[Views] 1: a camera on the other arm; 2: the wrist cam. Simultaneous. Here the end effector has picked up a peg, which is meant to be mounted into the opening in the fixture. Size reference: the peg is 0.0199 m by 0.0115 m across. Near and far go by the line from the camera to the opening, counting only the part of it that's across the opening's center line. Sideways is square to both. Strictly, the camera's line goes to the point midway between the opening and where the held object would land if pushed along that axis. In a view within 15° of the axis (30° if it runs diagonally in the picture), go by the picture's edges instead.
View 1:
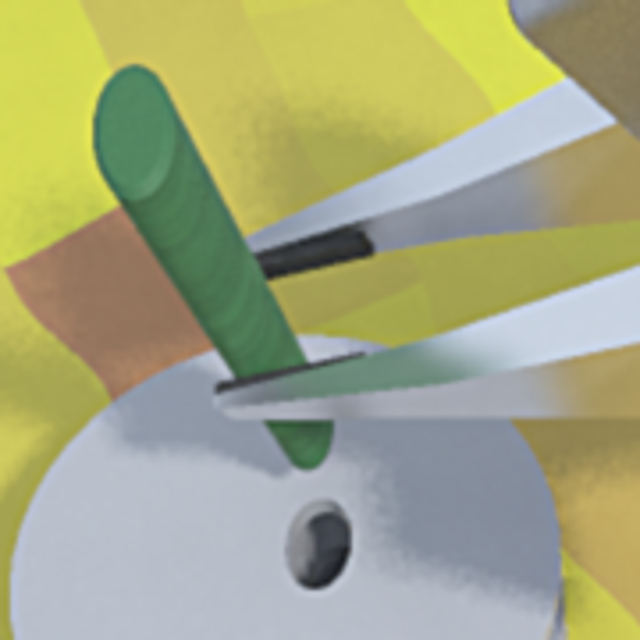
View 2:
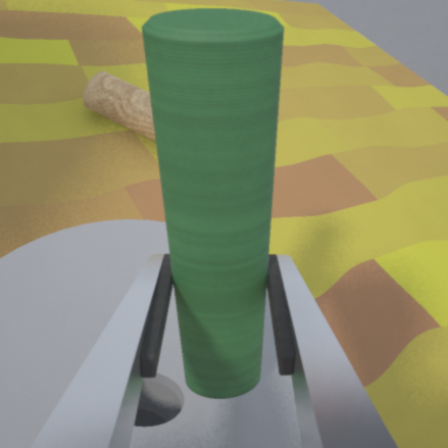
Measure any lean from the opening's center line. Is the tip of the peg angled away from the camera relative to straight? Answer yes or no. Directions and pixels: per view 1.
yes

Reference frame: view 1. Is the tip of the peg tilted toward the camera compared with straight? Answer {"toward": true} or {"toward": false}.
{"toward": false}

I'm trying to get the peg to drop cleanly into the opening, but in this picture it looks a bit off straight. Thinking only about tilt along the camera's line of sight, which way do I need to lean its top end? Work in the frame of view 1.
Away from the camera

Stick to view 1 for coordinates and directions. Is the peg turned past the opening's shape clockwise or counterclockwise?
counterclockwise

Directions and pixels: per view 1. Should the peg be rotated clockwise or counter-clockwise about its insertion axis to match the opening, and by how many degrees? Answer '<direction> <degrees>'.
clockwise 3

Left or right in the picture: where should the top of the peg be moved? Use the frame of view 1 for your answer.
Right

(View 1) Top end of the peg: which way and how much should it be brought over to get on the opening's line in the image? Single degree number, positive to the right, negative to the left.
6°

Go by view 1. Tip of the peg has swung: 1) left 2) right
2

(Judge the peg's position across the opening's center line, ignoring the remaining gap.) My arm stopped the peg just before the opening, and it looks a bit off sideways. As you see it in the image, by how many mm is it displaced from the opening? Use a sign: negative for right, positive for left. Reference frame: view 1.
-6.2 mm

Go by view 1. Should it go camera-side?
Yes.
